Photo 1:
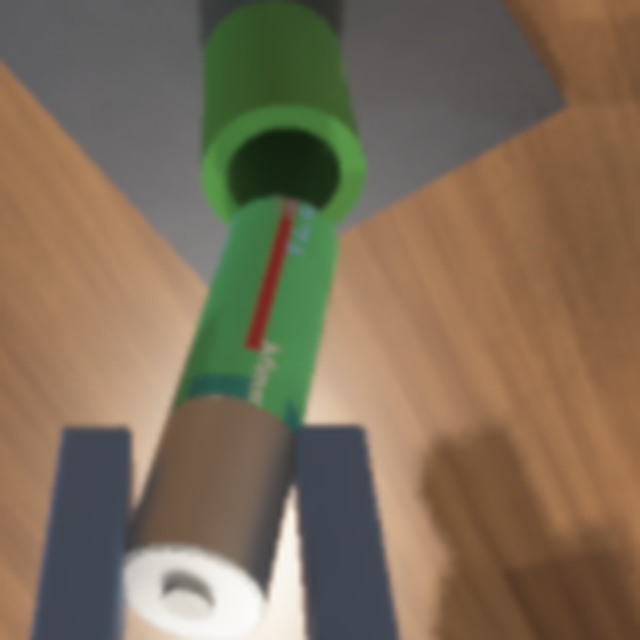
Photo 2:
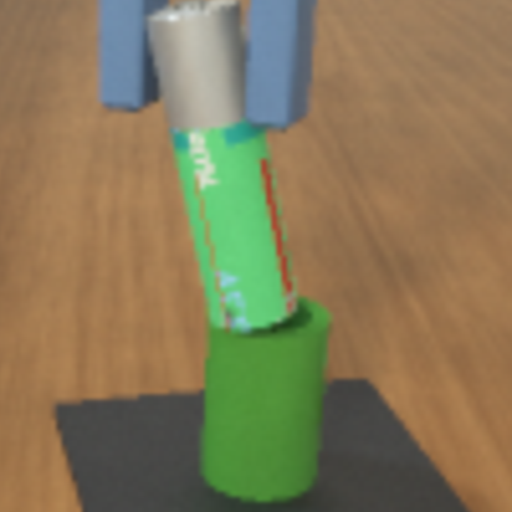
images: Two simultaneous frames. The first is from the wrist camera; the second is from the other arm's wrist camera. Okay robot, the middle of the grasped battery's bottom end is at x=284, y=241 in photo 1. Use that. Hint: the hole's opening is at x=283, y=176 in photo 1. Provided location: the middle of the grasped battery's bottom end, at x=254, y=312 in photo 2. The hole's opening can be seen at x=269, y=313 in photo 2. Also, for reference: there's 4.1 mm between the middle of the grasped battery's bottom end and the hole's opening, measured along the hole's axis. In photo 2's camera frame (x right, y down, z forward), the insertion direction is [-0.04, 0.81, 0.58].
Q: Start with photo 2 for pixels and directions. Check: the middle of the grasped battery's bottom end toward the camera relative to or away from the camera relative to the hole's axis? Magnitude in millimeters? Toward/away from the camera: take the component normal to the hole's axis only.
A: Toward, 9.5 mm
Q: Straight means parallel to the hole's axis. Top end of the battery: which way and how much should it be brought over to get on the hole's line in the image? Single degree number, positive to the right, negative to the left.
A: 13°
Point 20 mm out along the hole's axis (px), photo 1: x=291, y=251
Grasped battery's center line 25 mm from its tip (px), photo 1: x=254, y=350
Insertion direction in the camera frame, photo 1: [0.00, -0.52, 0.86]
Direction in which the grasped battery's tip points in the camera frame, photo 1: [0.22, -0.56, 0.80]
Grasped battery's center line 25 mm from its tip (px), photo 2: x=231, y=200
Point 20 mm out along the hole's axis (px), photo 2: x=274, y=226
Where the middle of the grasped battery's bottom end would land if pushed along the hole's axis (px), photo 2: x=253, y=330
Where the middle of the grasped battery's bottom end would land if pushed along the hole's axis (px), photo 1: x=282, y=226
